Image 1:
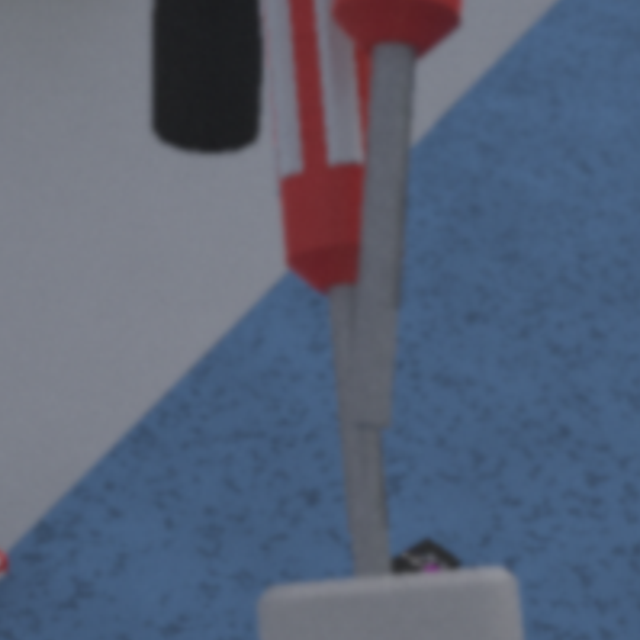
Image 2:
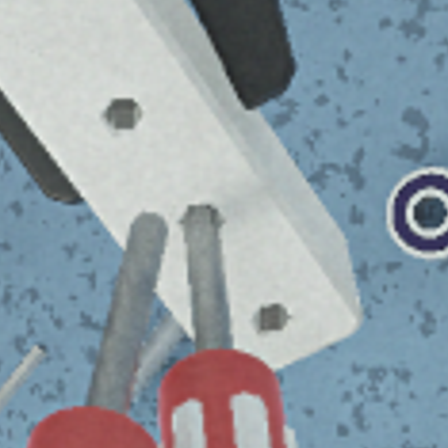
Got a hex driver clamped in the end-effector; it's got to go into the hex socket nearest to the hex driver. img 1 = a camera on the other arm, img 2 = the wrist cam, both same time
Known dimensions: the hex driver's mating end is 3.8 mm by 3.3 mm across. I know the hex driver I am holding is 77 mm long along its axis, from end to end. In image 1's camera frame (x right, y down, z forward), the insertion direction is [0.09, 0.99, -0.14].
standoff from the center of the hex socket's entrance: 13.3 mm
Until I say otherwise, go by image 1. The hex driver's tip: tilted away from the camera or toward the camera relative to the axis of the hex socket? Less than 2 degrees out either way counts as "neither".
away
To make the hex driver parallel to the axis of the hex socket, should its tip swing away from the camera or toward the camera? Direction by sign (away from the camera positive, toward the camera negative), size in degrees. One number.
-3
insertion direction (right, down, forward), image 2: [0.05, -0.57, 0.82]
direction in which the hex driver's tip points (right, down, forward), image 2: [0.21, -0.58, 0.78]
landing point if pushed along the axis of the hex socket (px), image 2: (146, 157)
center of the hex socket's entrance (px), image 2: (123, 116)
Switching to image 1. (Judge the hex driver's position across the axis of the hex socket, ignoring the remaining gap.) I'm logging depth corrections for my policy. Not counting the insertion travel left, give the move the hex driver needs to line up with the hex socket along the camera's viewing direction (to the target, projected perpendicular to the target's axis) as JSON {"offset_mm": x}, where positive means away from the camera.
{"offset_mm": -5.4}
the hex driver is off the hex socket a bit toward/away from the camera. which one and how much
away, 5.4 mm
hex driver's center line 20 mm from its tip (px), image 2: (120, 348)
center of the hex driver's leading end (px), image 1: (370, 427)
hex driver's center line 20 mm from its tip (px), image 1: (385, 191)
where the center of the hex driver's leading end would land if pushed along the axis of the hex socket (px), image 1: (385, 588)
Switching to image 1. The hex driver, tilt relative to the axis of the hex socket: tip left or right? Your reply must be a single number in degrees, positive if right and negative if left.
-9
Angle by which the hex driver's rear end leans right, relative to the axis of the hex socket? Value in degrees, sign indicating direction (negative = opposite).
9
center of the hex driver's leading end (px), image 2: (150, 225)
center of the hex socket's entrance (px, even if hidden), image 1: (378, 586)
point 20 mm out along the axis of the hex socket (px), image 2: (127, 218)
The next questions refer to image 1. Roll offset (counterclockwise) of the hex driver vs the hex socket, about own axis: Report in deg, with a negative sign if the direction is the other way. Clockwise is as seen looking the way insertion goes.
-8
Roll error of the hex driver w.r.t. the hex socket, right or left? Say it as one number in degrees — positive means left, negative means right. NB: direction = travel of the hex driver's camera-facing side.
8
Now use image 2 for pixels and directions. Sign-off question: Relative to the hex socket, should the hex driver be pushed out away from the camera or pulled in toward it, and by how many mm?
In toward the camera, 5.0 mm
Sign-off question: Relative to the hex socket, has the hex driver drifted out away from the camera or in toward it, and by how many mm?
Out away from the camera, 5.0 mm
